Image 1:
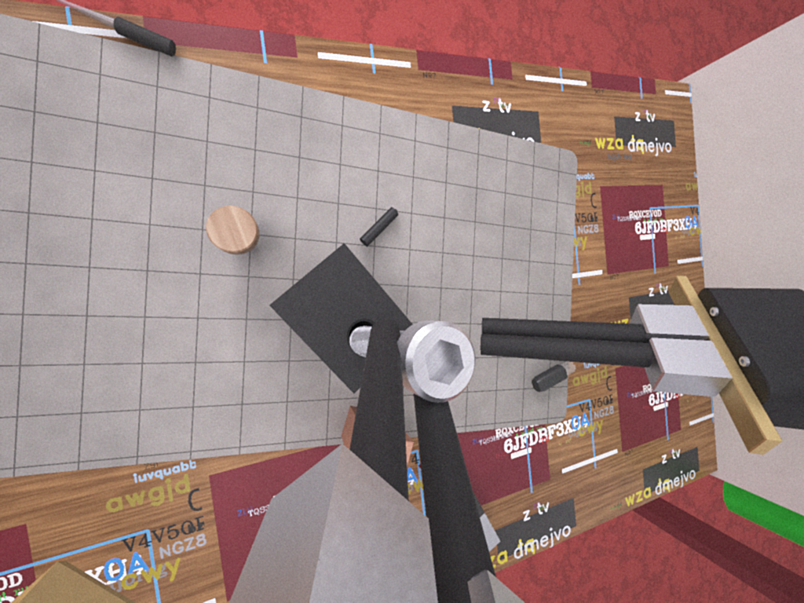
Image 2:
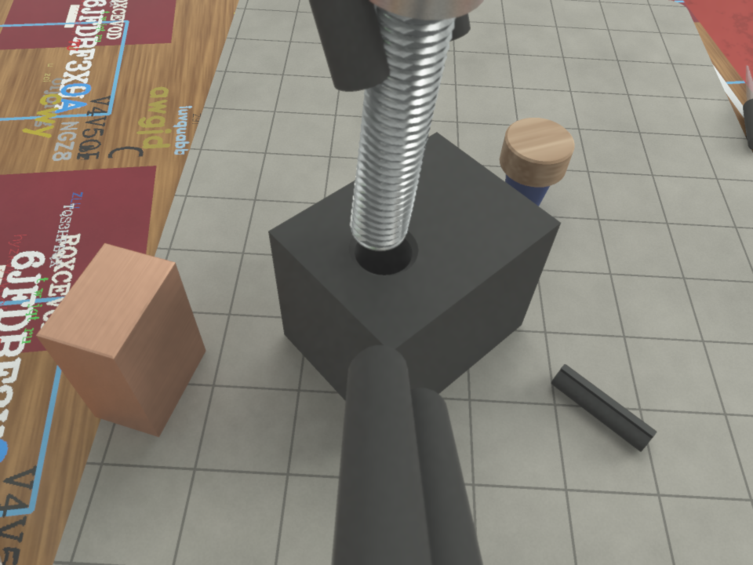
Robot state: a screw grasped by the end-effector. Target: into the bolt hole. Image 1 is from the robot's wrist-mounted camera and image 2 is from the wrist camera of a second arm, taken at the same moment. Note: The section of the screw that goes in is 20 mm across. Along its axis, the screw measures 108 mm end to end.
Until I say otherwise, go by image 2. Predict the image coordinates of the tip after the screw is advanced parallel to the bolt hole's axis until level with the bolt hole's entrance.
(377, 243)

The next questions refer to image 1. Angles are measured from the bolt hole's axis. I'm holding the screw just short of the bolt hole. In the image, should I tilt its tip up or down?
Up

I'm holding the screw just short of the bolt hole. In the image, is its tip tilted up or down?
Down

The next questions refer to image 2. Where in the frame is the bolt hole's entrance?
(383, 248)

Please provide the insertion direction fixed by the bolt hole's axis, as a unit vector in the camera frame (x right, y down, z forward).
[-0.04, 0.61, 0.79]

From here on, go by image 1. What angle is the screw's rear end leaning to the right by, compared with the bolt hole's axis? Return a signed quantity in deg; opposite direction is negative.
4

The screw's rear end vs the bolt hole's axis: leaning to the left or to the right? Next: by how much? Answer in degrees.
4 deg right

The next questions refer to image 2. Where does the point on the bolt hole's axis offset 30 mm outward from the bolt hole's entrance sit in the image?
(387, 188)

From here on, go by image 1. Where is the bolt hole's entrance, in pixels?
(363, 335)

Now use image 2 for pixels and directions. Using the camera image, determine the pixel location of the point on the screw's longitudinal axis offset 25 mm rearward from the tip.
(386, 181)

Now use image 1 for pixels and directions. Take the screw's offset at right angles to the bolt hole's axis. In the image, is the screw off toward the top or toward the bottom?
Bottom

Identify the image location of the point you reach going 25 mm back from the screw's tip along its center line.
(374, 343)

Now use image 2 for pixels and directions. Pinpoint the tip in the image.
(378, 229)

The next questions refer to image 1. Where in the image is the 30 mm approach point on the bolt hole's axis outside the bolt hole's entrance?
(374, 341)

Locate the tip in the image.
(363, 340)

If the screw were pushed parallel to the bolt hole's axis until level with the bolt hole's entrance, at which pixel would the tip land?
(360, 338)
